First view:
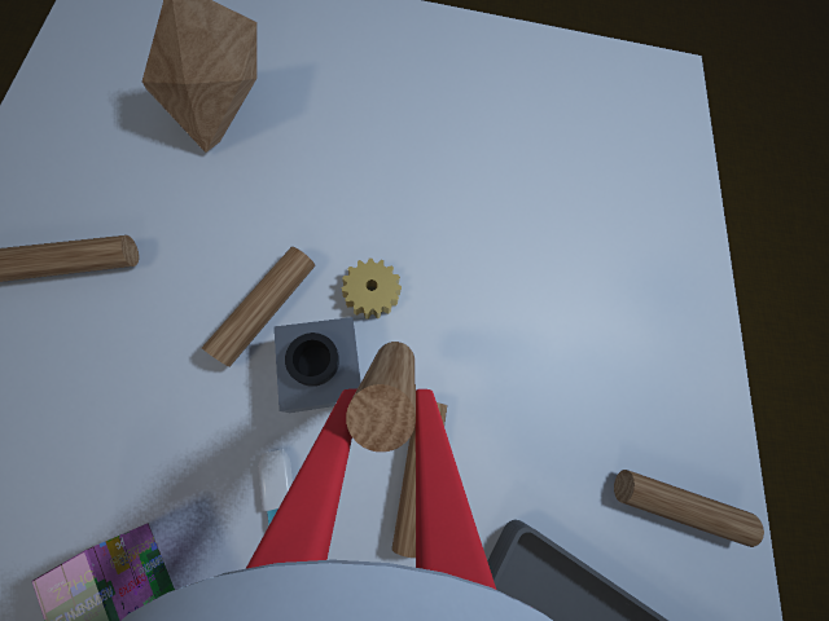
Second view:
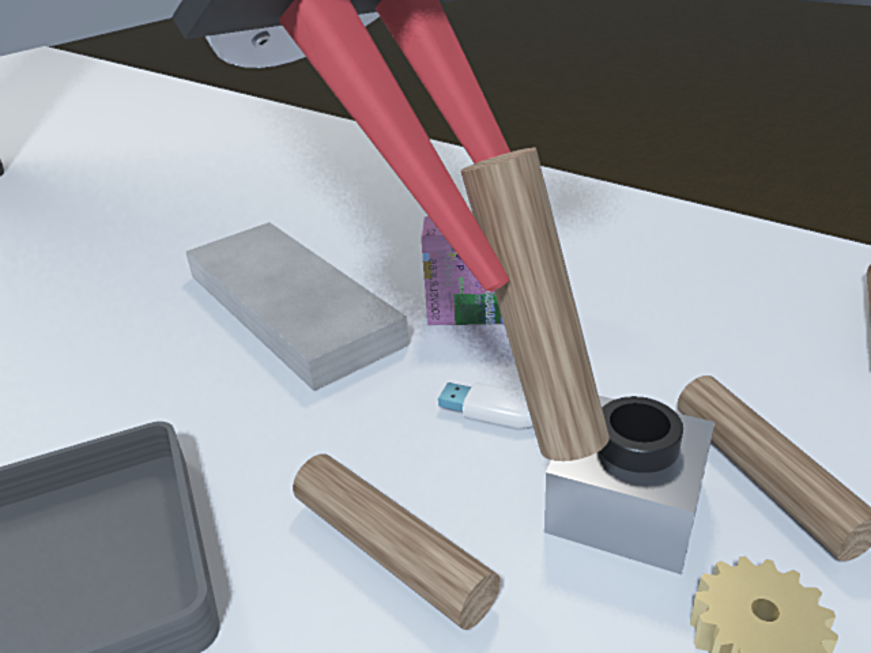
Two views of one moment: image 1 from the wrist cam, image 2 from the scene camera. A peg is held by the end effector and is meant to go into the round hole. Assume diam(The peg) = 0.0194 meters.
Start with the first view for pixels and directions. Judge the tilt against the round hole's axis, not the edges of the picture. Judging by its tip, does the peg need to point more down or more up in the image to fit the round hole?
down
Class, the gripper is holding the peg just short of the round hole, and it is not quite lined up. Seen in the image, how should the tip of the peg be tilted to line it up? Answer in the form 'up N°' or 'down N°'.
down 21°
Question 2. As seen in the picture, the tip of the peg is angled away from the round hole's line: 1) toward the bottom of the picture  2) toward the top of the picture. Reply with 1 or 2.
2
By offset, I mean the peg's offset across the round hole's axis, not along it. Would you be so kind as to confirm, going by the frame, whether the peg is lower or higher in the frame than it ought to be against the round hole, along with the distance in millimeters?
Lower, 4.7 mm
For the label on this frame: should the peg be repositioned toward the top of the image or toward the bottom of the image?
Top
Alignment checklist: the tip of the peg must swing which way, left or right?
left
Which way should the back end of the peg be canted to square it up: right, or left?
It should be canted right.
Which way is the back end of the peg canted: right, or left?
It's canted left.
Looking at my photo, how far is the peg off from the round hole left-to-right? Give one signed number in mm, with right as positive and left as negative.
+42.9 mm
